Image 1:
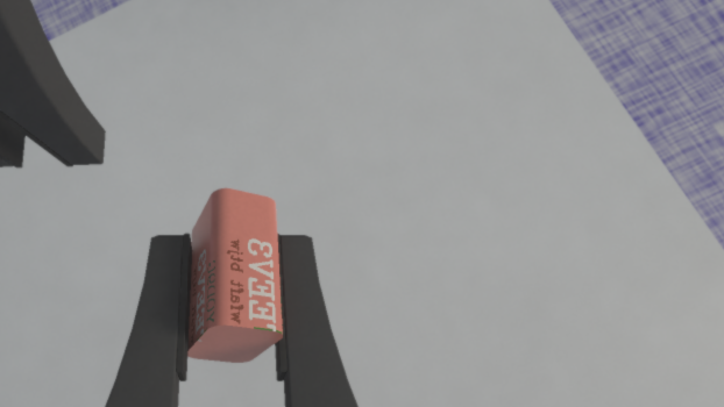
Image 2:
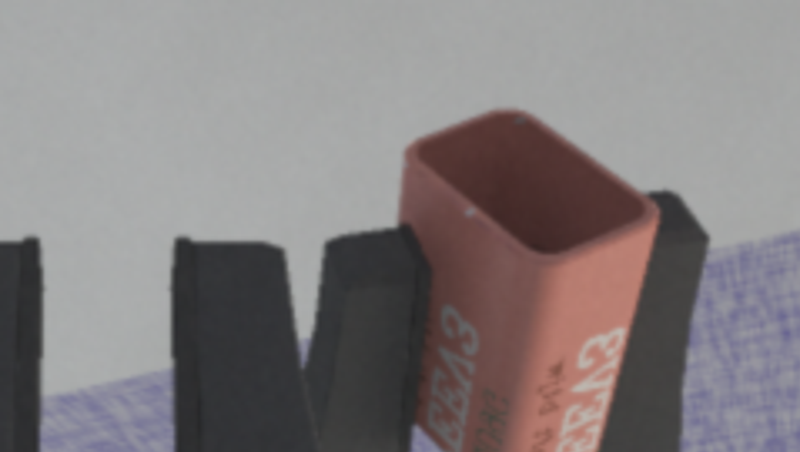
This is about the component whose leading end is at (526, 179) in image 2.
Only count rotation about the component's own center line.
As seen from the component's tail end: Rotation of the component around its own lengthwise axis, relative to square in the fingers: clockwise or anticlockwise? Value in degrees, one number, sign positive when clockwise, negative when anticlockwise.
20
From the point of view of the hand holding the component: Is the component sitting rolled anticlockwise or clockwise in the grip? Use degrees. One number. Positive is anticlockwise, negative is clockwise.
-20
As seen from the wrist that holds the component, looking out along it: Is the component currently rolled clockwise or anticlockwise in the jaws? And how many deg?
clockwise, 20 degrees
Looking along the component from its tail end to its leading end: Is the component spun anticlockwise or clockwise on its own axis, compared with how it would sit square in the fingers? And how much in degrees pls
clockwise, 20 degrees
